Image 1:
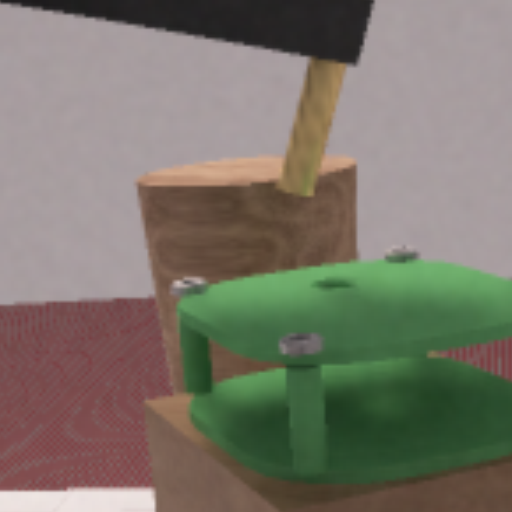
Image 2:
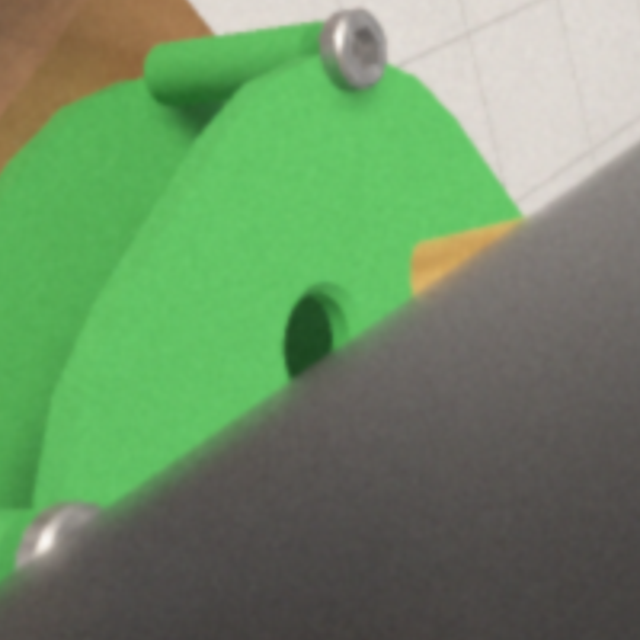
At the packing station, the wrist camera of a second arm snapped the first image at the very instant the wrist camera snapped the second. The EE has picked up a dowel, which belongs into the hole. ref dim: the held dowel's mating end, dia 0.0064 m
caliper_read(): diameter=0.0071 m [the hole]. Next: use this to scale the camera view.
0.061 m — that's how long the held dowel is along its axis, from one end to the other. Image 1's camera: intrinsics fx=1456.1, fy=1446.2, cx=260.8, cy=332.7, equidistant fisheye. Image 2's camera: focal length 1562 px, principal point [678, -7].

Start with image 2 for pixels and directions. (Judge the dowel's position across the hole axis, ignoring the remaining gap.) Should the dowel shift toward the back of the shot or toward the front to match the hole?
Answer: Toward the back
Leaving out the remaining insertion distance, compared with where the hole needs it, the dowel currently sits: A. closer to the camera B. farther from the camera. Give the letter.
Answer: A
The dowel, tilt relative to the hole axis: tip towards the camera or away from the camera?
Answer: towards
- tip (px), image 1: [294, 192]
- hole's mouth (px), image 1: [335, 283]
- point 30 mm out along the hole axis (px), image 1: [321, 107]
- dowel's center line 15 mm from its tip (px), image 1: [316, 108]
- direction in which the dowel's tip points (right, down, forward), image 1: [-0.24, 0.95, 0.22]
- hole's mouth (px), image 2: [325, 344]
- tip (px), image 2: [431, 293]
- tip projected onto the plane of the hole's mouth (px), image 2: [242, 301]
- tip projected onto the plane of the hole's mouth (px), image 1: [302, 278]
